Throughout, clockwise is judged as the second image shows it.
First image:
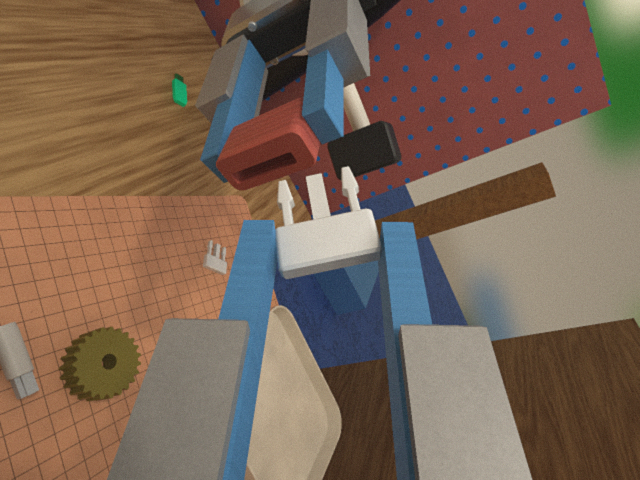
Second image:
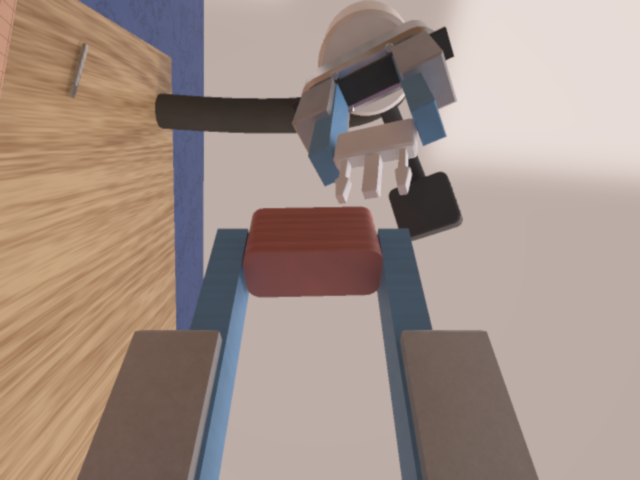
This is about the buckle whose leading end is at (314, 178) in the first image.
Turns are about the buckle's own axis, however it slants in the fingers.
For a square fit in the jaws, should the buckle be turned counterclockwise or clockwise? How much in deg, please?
7 degrees counterclockwise

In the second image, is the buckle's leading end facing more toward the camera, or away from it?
Toward

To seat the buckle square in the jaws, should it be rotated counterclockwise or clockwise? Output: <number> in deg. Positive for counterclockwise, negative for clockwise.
+7
